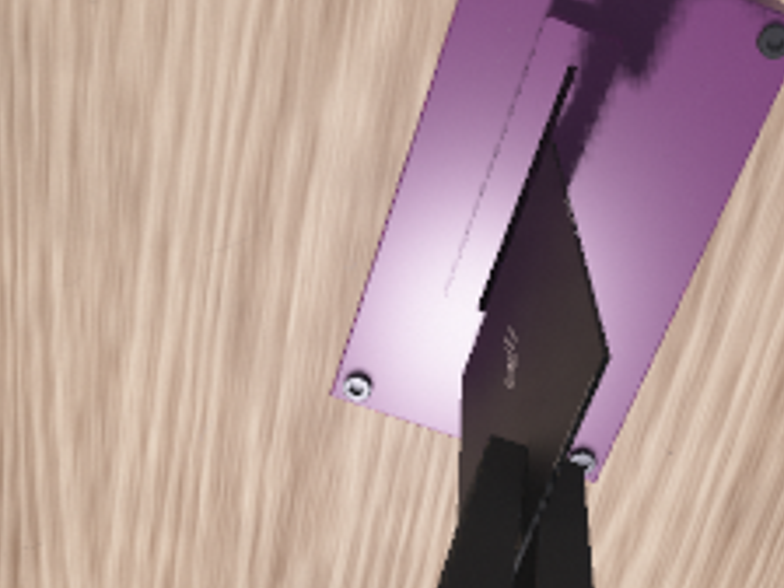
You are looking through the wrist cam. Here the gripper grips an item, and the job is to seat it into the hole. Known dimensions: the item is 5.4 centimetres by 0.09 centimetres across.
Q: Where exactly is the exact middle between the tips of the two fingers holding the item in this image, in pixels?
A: (524, 480)
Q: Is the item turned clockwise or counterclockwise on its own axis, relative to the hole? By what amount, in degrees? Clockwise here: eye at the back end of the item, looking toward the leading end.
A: 0.0 deg
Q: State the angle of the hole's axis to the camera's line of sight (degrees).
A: 18.9
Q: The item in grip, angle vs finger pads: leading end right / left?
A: left
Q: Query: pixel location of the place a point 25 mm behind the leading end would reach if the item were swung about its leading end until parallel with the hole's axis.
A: (493, 317)
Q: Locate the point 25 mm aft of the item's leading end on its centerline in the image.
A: (509, 318)
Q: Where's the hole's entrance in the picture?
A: (524, 194)
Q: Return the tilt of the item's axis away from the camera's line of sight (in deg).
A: 23.2
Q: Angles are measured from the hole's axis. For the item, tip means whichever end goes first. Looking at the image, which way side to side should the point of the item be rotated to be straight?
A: Right
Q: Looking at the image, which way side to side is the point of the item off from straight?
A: Left
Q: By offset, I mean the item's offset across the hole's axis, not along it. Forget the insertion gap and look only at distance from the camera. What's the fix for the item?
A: Move it toward the camera.
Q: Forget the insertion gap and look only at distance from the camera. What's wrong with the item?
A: Too far from the camera.
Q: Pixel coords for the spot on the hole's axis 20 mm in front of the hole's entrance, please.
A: (515, 229)
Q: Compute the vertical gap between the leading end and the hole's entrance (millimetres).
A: 3
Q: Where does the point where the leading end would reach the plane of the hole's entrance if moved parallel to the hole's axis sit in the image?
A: (507, 257)
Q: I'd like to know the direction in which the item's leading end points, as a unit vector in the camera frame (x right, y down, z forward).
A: [-0.11, -0.40, 0.91]
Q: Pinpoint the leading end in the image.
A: (506, 263)
